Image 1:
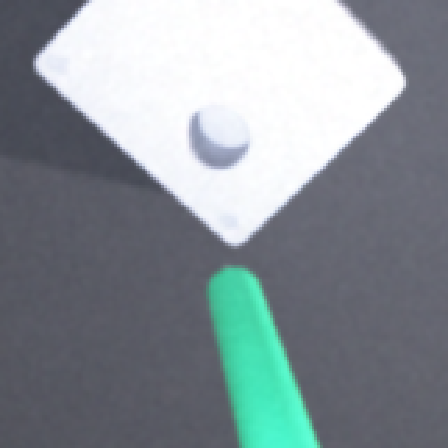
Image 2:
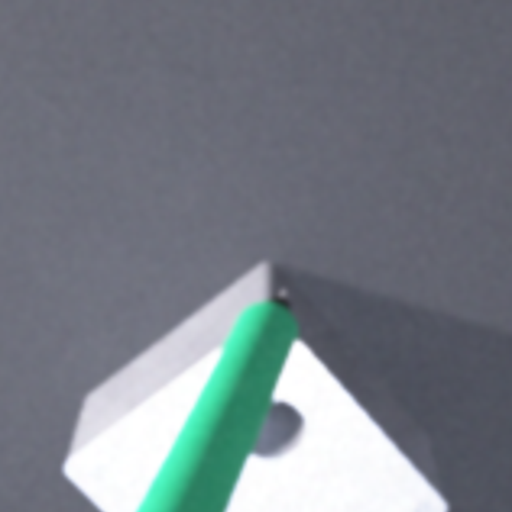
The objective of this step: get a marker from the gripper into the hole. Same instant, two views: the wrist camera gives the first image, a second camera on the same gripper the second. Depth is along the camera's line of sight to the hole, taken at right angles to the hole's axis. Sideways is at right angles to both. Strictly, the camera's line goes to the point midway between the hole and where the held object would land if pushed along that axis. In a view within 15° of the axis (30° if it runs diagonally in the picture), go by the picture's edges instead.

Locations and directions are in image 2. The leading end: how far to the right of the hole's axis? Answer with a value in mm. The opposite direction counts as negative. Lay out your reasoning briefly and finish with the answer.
Leading end at (284, 294), hole at (271, 430)
Gap along the axis ≈ 1.8 mm
Pushed straight in, it lands at (284, 291)
Its miss has a component of 15.7 px to the right
Scale that way ≈ 4.38 px/mm
Offset = 15.7 / 4.38 = 3.6 mm
Answer: +3.6
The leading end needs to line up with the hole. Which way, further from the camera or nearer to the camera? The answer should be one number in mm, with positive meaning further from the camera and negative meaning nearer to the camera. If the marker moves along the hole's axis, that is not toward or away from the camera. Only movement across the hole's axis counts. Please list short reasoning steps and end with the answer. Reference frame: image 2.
Image 2: leading end at (284, 294), hole at (271, 430)
Image 1: leading end at (226, 268), hole at (216, 138)
Let g be the gap along the axis, d the offset away from image 2's camera, and s the offset to the right in image 2
s ≈ 3.6 mm
In image 2 it looks -30.4 mm out along the axis: 0.48 g + 0.87 d - 0.01 s = -30.4
In image 1 it looks 29.5 mm out along the axis: 0.22 g - 0.75 d + 0.62 s = 29.5
Solving: g = 1.7 mm, d = -35.9 mm
Answer: +35.9
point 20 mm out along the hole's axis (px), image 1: (207, 153)
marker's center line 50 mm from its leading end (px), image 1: (245, 331)
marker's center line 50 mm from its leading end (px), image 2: (238, 392)
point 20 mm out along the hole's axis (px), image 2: (272, 473)
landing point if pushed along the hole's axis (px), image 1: (227, 266)
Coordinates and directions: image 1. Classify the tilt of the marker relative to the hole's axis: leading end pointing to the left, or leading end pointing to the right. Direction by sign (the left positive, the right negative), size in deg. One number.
+9
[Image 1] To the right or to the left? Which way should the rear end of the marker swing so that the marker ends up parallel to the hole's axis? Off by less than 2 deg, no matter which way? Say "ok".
left
